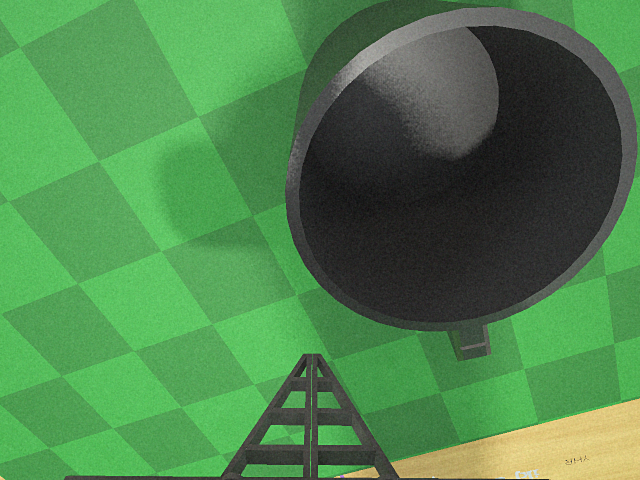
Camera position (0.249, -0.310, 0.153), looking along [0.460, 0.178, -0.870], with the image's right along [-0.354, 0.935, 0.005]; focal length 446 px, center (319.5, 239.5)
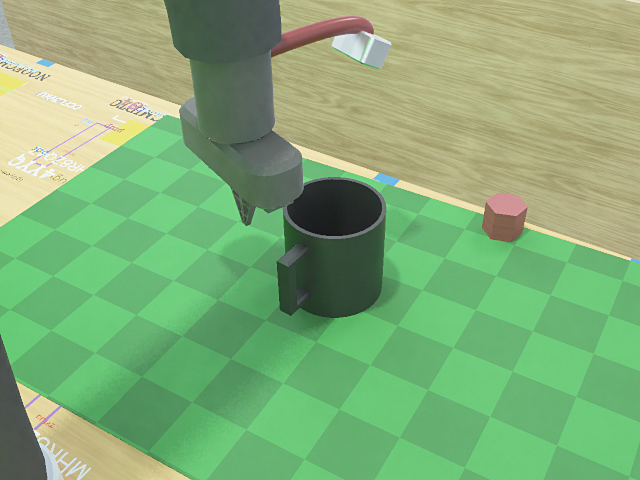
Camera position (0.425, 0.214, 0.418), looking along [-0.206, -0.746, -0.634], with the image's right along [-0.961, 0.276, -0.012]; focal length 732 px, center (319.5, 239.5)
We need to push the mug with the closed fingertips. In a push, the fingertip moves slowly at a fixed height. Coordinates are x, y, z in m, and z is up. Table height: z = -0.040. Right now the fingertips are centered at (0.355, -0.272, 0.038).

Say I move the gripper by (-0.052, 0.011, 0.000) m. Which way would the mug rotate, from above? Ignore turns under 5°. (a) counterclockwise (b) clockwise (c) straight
c
